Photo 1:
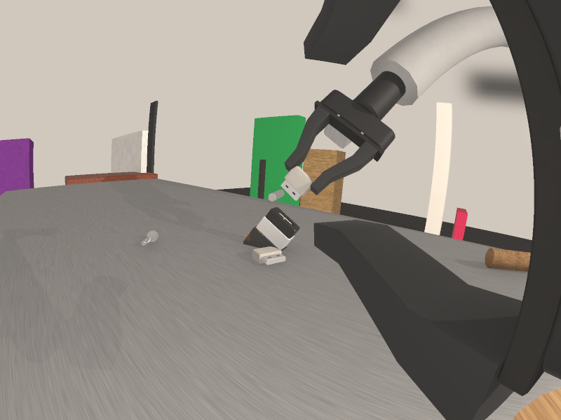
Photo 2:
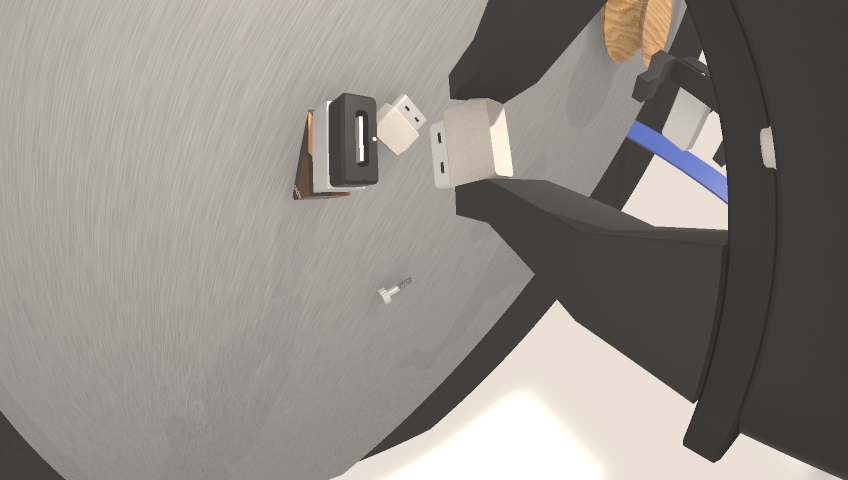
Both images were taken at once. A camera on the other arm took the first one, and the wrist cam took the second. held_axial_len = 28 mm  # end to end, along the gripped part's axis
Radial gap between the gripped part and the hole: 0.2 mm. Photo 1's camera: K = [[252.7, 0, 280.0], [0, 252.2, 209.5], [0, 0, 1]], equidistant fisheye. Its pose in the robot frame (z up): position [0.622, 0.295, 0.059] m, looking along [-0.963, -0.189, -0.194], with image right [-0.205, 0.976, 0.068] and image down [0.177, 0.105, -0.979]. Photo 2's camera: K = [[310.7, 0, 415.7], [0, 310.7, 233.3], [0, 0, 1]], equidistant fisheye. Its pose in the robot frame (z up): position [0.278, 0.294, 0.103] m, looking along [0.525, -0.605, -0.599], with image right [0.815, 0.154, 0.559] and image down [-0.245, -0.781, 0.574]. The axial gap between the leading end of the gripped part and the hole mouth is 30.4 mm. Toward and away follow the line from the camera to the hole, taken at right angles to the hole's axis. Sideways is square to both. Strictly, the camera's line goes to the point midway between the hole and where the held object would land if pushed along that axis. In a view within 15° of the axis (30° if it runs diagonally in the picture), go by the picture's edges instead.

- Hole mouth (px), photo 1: (285, 218)
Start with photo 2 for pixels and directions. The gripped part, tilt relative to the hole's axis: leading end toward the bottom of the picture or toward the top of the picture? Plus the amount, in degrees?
Down, 4.0 deg
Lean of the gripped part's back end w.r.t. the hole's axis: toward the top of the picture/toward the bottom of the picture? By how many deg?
Up, 4.0 deg
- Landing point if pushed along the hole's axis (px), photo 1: (273, 213)
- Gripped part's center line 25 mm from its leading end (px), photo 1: (303, 176)
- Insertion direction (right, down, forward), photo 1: [-0.56, 0.74, 0.37]
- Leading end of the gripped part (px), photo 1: (288, 192)
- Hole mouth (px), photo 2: (362, 138)
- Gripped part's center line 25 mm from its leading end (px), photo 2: (491, 139)
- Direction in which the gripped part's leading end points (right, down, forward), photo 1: [-0.62, 0.69, 0.38]
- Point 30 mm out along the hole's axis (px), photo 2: (405, 119)
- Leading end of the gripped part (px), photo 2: (437, 156)
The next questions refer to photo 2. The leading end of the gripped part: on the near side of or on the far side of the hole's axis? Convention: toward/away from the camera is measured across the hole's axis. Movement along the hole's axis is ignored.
Far side
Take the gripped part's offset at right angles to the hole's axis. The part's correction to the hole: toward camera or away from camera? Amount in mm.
Toward camera, 9.0 mm.
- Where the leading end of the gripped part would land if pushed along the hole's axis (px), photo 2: (390, 167)
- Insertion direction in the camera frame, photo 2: [-0.64, -0.02, 0.77]
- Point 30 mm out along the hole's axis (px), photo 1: (300, 199)
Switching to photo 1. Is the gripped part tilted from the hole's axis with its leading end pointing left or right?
Left
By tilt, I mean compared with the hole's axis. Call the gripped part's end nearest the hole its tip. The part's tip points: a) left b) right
a
